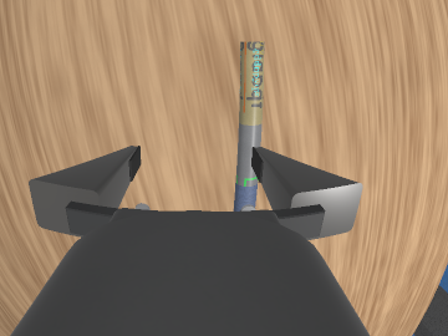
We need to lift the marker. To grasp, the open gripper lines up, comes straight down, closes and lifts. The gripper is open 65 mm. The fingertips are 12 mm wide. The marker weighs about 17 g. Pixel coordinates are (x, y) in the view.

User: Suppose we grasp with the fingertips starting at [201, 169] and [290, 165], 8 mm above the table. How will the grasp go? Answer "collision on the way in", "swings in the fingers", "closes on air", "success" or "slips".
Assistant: success
